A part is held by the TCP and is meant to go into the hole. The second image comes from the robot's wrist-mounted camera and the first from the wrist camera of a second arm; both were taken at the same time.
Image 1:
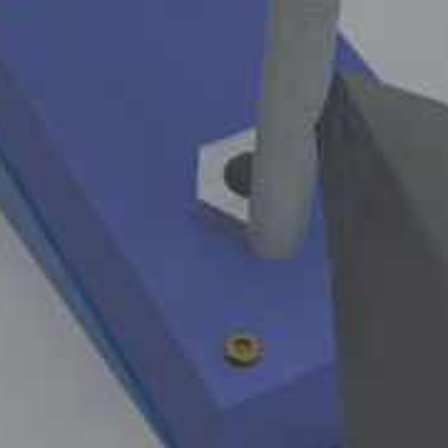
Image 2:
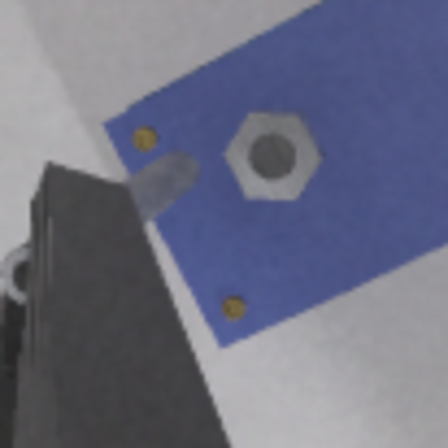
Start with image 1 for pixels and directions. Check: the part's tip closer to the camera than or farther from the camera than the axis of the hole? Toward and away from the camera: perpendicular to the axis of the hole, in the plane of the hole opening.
Closer
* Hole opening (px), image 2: (272, 157)
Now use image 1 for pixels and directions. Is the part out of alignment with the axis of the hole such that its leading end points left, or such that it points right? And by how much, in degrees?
0°
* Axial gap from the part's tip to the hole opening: 5.8 mm
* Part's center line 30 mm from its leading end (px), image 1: (301, 34)
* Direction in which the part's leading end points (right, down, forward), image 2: [0.32, -0.11, 0.94]
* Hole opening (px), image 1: (254, 175)
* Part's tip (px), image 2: (178, 171)
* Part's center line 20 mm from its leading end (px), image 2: (142, 197)
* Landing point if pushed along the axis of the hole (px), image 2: (187, 164)
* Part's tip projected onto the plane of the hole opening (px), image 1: (271, 267)
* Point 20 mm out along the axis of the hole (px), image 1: (267, 52)
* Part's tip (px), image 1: (275, 234)
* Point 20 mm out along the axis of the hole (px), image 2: (248, 181)
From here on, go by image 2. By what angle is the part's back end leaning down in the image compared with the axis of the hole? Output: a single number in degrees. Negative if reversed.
0
